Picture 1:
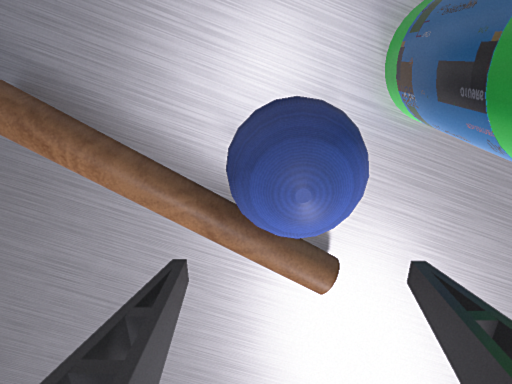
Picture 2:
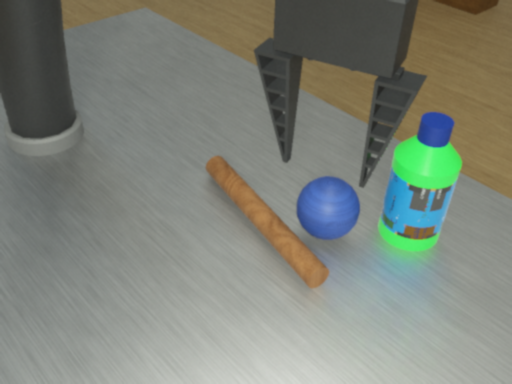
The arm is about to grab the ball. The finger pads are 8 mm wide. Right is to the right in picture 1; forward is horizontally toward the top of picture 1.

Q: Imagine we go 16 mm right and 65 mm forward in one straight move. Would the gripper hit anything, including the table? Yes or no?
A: Yes
